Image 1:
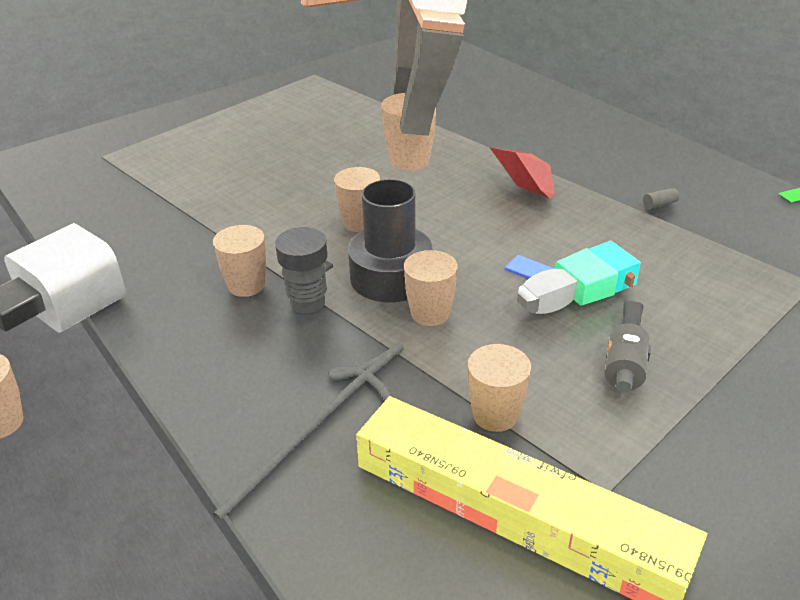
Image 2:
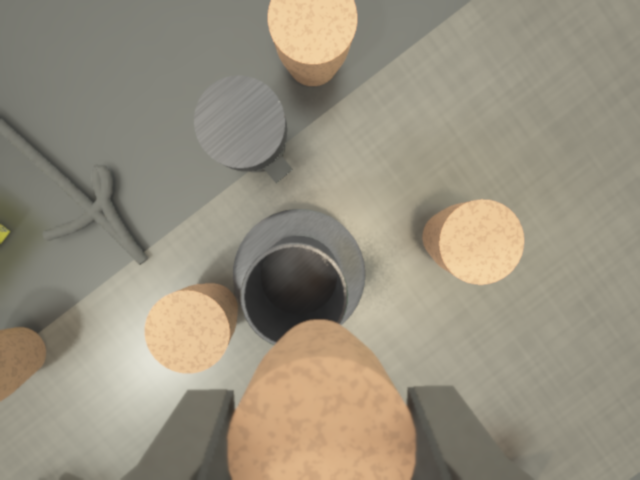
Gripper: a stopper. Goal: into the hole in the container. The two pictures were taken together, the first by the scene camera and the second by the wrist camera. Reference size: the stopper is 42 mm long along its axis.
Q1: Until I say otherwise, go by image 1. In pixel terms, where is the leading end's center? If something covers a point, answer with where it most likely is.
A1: (409, 161)

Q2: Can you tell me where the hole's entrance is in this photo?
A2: (388, 192)

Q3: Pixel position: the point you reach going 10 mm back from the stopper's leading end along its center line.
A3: (409, 147)

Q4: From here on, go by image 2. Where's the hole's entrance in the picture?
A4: (294, 296)

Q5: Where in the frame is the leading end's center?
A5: (318, 363)

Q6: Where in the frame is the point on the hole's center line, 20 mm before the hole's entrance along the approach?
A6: (291, 311)

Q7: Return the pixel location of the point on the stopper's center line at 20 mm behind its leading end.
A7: (320, 395)

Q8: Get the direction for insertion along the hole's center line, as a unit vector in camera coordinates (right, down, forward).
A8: [-0.02, -0.07, 1.00]

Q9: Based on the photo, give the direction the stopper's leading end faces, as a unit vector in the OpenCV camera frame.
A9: [-0.02, -0.07, 1.00]

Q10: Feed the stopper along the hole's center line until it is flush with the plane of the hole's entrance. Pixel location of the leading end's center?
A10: (318, 343)

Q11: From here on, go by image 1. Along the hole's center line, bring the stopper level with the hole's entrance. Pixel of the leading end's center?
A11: (409, 184)

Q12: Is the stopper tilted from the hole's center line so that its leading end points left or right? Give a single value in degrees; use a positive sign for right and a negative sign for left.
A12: 0

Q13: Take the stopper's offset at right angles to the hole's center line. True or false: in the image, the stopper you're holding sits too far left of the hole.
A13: False

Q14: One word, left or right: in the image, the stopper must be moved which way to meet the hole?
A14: left

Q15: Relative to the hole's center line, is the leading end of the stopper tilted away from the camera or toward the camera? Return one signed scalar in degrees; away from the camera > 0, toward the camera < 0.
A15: 0

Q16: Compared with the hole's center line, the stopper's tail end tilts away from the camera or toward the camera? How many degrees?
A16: 0°

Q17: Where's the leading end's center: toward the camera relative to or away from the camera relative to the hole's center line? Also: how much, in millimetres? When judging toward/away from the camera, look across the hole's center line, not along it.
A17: 10 mm away

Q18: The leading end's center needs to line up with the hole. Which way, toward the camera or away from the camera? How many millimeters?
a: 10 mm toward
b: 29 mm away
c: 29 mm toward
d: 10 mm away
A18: a

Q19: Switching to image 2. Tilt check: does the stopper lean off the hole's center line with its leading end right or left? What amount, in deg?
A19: 0°
